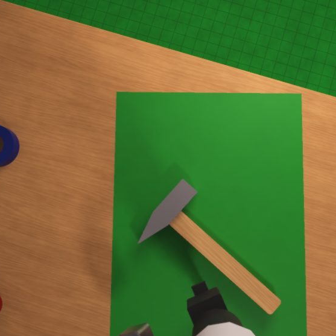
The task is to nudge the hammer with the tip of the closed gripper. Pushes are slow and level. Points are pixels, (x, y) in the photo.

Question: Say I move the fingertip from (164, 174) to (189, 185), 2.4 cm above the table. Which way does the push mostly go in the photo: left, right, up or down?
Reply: right

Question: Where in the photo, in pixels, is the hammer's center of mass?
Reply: (175, 214)

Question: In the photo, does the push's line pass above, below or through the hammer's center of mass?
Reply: Above it

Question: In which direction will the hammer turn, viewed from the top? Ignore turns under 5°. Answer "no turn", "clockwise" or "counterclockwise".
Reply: clockwise
